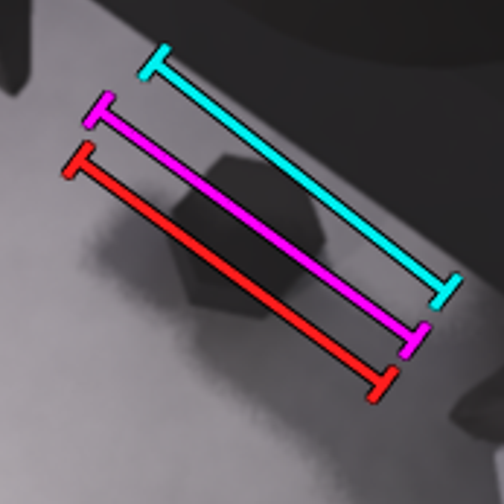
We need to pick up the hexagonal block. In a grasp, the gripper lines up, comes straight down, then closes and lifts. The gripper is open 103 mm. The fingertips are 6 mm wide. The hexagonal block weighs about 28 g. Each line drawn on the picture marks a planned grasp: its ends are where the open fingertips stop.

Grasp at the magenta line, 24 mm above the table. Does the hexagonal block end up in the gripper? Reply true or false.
true
